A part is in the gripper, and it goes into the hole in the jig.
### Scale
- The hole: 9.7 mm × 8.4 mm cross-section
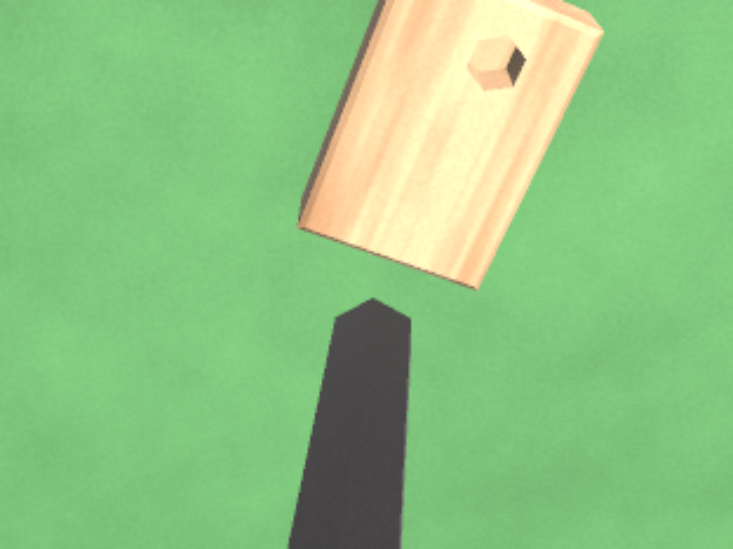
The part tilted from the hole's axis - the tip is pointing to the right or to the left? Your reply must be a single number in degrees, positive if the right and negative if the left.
2
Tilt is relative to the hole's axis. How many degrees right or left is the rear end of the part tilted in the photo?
2° left.
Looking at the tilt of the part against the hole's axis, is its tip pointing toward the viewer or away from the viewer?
away
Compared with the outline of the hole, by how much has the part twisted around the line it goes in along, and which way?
Anticlockwise, 22°.
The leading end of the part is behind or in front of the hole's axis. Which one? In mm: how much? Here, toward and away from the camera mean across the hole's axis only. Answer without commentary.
behind, 5 mm
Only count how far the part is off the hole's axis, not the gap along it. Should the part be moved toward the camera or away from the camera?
toward the camera
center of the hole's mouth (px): (496,63)
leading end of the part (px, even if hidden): (373,335)
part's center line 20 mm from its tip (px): (361,435)
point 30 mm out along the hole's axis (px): (520,126)
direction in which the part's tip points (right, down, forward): [0.04, -0.40, 0.92]
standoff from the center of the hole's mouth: 71 mm
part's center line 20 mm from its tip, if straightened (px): (374,450)
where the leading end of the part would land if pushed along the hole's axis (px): (371,116)
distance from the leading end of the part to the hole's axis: 22 mm
